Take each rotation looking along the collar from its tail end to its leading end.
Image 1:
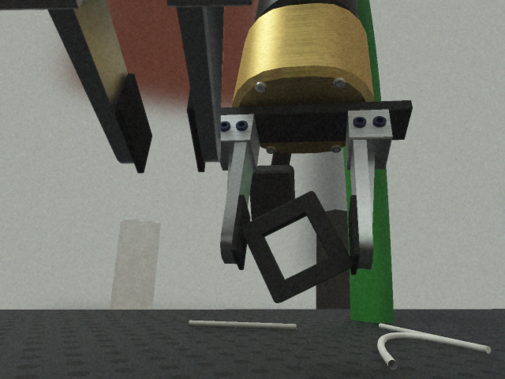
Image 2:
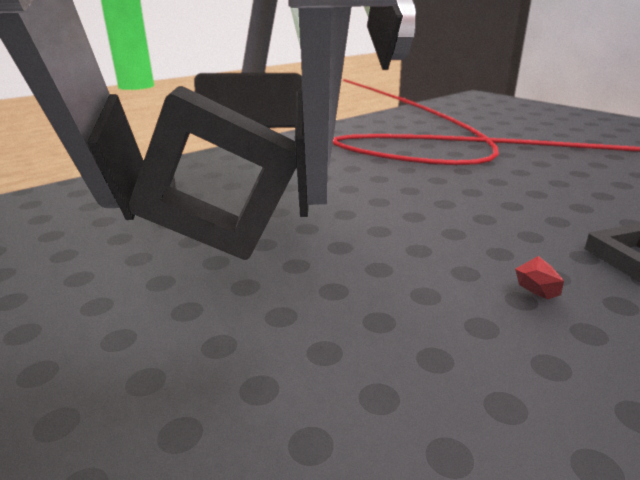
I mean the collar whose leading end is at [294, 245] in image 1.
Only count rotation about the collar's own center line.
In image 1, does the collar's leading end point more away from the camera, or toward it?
Toward
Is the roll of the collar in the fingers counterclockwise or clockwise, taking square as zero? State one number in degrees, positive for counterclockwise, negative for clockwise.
-28
